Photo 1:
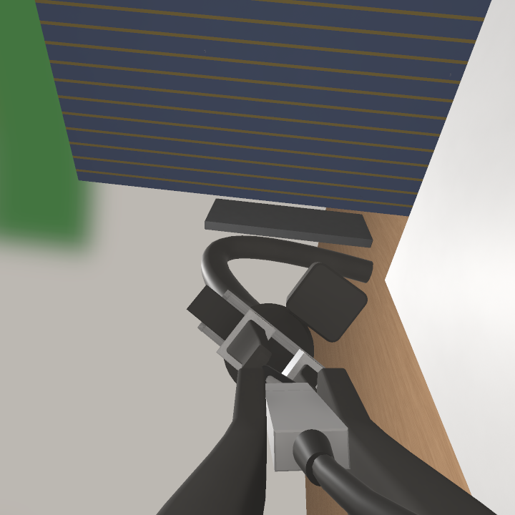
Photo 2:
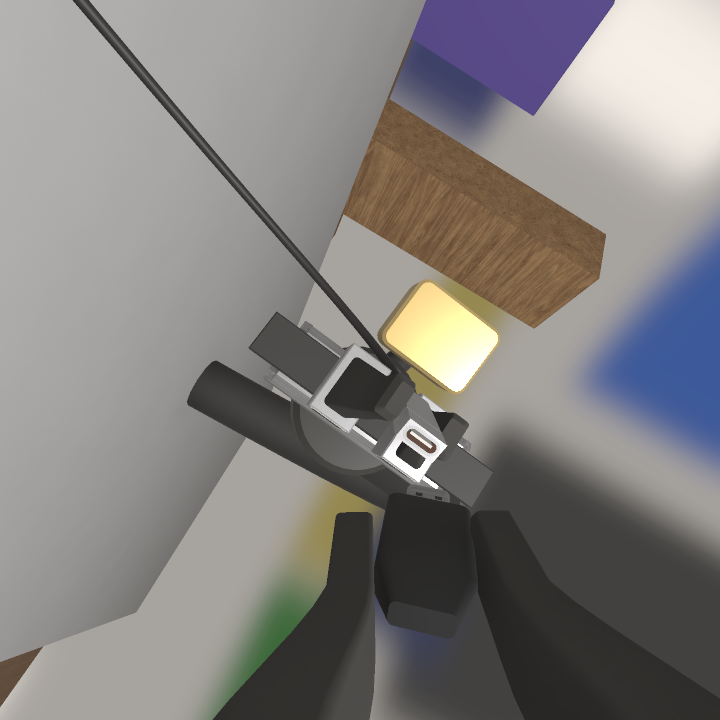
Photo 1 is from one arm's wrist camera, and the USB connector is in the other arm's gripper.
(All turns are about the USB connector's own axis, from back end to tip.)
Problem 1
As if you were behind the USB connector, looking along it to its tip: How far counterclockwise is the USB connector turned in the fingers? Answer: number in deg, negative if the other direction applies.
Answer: -8

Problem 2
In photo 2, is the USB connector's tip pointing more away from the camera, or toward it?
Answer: Away
